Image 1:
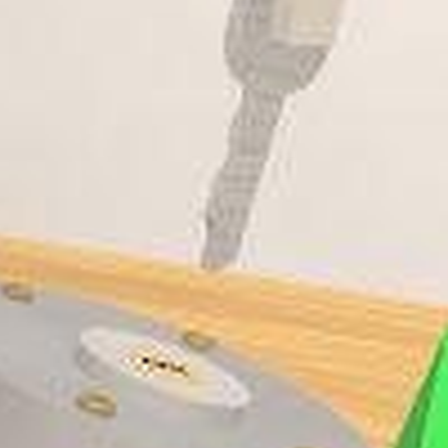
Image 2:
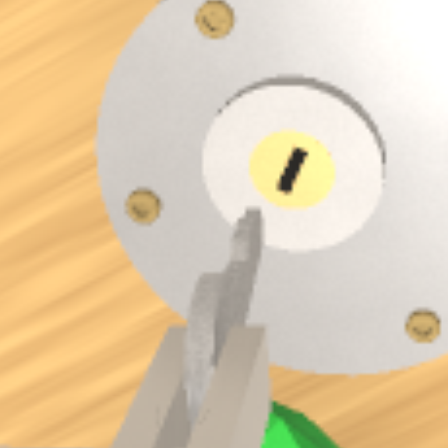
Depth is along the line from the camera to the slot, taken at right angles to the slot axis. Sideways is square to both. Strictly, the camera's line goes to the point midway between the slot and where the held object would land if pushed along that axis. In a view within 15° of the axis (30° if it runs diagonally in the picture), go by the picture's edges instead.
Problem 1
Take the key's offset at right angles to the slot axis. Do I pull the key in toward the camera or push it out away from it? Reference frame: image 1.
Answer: Push it out away from the camera, 3 mm.
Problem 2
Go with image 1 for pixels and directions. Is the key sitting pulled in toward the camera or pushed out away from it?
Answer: Pulled in toward the camera, 3 mm.
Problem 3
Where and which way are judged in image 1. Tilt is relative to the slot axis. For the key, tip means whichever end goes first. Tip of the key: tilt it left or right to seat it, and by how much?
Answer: Left by 5°
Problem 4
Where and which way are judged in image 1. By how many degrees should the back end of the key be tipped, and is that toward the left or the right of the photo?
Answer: 5°, toward the right.
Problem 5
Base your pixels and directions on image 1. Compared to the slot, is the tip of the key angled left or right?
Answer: Right.
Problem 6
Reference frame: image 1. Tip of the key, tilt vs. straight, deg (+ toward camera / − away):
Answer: 2°
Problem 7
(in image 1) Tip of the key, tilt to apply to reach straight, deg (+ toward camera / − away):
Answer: -2°
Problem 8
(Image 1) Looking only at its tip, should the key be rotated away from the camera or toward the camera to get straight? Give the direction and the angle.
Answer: Away from the camera, 2°
